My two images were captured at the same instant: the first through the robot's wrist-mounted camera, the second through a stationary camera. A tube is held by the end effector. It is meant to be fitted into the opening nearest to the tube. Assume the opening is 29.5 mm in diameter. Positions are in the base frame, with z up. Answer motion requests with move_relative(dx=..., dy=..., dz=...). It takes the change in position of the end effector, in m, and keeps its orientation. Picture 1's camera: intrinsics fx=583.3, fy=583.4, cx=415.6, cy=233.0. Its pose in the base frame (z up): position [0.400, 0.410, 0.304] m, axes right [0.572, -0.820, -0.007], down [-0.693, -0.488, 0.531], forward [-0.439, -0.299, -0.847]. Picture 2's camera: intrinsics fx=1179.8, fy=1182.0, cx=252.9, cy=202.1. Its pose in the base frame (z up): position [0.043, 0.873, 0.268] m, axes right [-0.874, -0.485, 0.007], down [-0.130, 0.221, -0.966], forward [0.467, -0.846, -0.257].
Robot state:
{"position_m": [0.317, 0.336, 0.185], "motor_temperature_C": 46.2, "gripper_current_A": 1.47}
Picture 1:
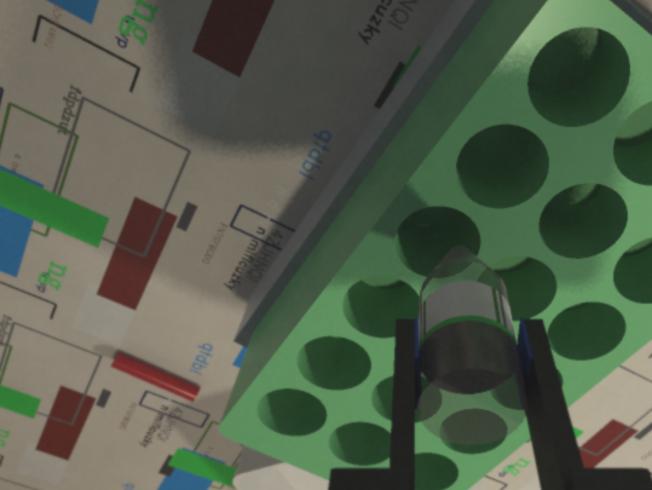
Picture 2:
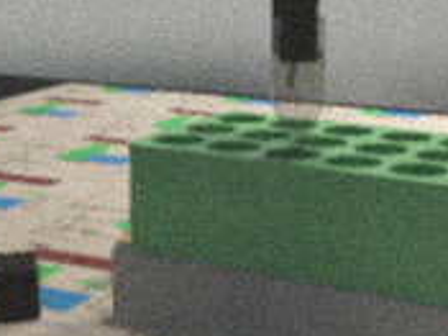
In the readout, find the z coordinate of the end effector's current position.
0.185 m
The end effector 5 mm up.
move_relative(dx=0.000, dy=0.000, dz=0.005)
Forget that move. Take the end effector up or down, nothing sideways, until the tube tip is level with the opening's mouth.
move_relative(dx=0.000, dy=0.000, dz=-0.001)
